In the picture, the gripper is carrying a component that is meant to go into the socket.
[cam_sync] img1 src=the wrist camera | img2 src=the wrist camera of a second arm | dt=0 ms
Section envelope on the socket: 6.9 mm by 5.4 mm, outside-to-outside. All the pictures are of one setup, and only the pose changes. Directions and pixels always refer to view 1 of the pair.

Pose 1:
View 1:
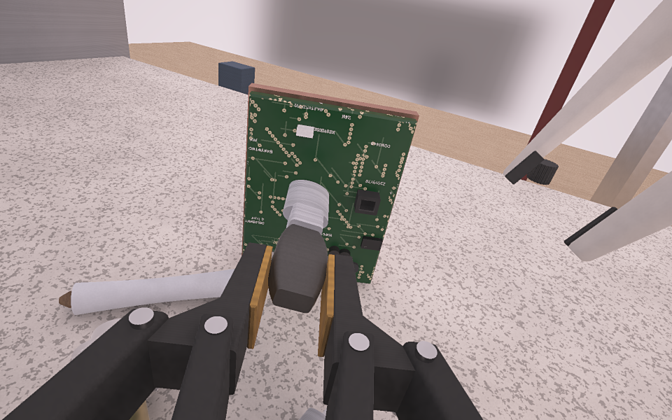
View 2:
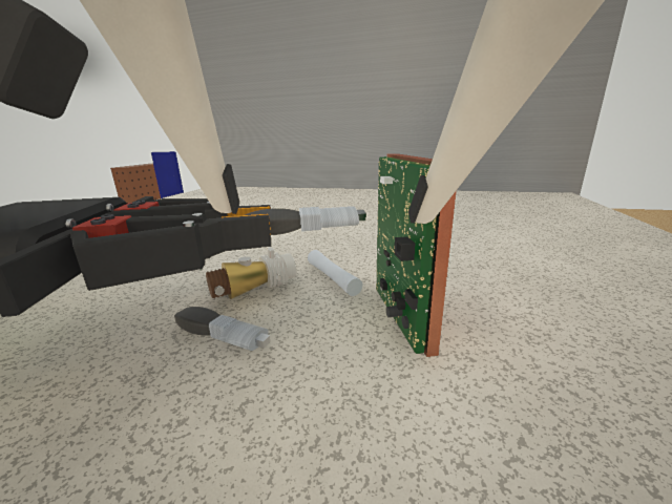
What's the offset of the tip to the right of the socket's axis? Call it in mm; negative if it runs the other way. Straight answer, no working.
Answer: -26
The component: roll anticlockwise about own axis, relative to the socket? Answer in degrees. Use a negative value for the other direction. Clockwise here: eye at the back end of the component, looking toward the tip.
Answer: -11
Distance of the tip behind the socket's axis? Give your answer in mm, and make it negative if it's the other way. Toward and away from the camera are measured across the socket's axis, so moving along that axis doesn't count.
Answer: -17
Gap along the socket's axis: 10 mm

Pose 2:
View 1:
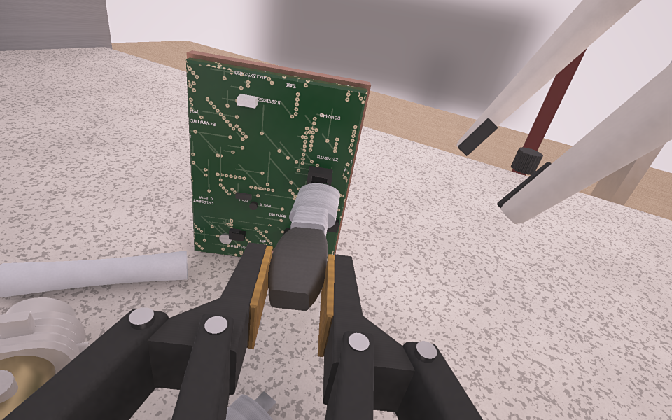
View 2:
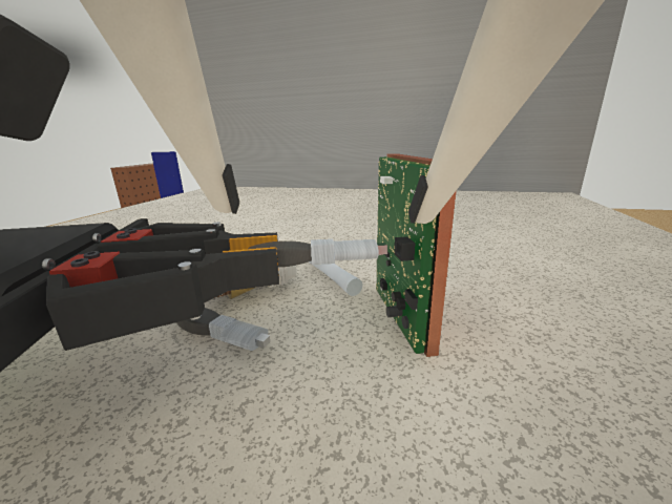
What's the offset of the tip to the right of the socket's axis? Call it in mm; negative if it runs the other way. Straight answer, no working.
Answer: 1
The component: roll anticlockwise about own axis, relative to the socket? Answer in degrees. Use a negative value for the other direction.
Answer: 6
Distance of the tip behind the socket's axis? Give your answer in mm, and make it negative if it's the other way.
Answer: -1
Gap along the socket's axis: 7 mm

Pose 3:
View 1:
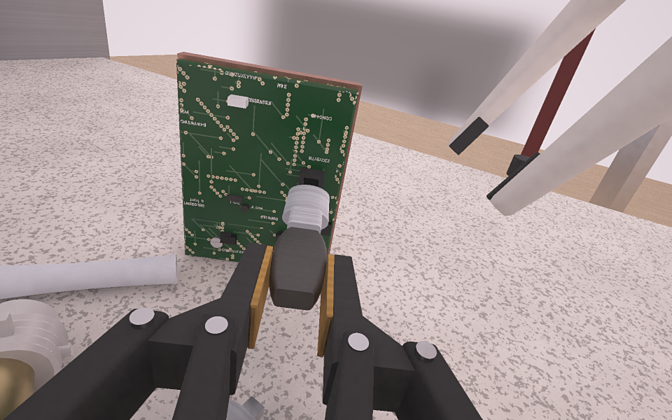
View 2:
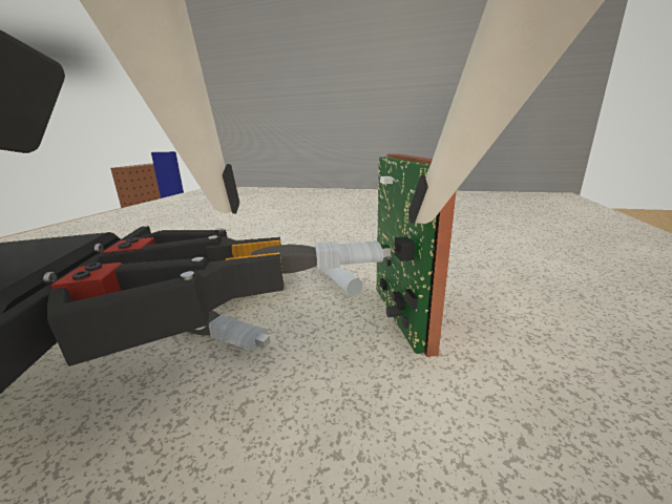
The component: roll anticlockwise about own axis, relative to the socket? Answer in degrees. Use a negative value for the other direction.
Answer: 0
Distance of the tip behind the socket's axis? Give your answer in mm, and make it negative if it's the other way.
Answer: 0
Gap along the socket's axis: 5 mm

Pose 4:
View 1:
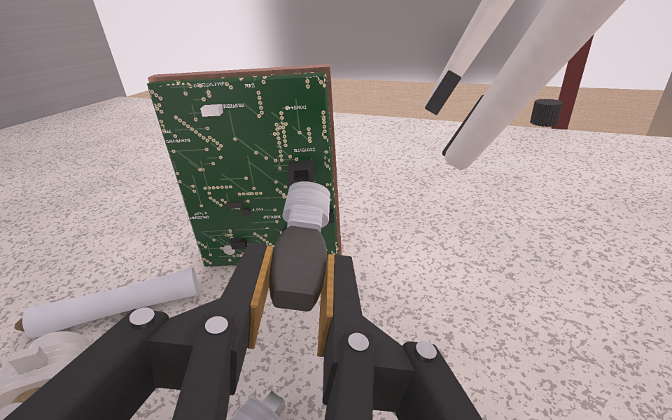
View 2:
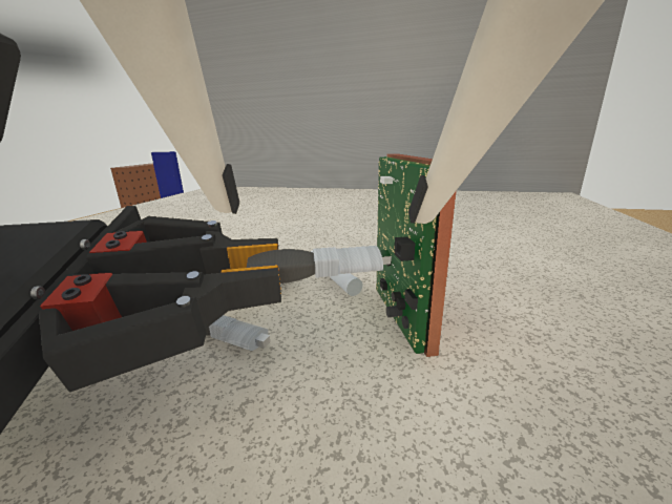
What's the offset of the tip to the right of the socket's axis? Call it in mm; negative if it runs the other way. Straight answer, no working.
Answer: 5
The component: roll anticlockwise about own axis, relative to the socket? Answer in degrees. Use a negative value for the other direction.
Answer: -13
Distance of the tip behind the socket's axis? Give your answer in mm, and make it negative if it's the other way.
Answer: 1
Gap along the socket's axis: 6 mm
